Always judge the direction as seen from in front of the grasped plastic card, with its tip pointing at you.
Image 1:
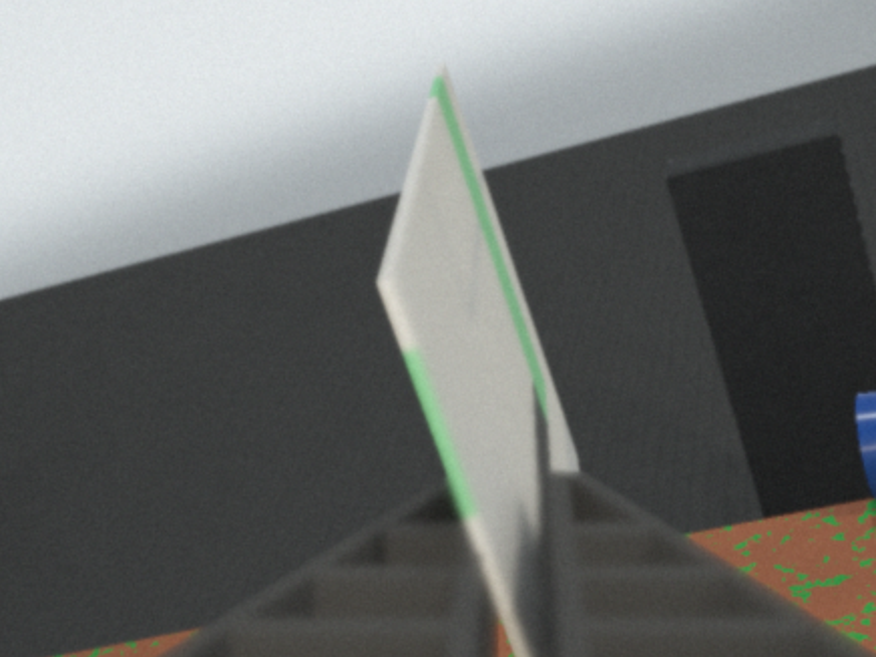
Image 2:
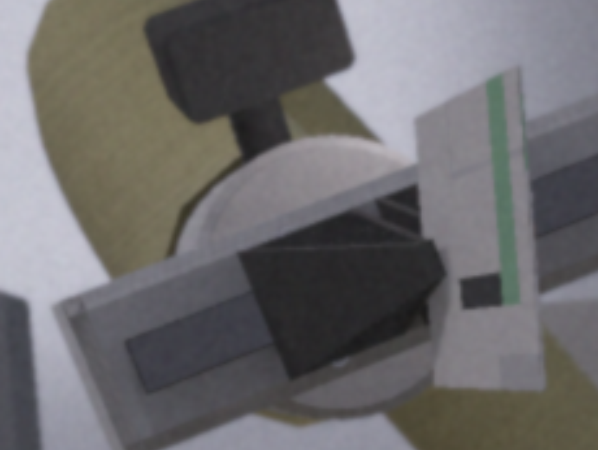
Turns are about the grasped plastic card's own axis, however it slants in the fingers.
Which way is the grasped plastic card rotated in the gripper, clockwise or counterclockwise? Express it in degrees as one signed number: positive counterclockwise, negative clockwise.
-18

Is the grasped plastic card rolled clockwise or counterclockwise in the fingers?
clockwise
